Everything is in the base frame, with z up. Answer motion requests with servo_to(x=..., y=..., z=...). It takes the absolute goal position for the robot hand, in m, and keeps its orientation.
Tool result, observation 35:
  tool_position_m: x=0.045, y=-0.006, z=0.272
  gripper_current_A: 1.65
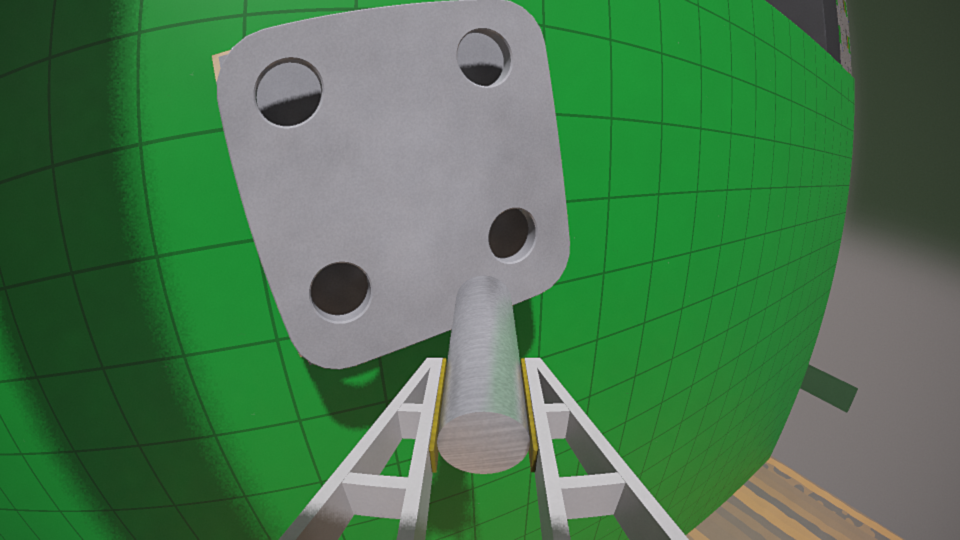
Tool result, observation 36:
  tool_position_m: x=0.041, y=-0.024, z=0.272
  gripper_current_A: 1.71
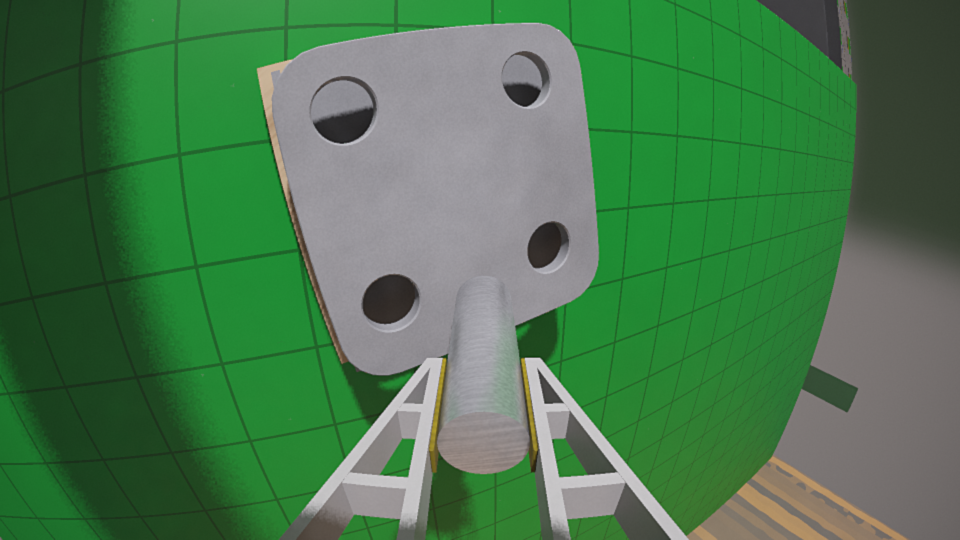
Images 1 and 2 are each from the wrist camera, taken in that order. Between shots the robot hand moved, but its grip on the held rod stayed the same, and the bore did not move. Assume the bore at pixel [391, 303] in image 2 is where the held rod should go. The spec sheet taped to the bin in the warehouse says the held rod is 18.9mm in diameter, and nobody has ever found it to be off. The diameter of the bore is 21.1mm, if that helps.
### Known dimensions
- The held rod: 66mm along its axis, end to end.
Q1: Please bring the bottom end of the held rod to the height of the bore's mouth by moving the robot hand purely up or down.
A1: servo_to(x=0.041, y=-0.024, z=0.257)
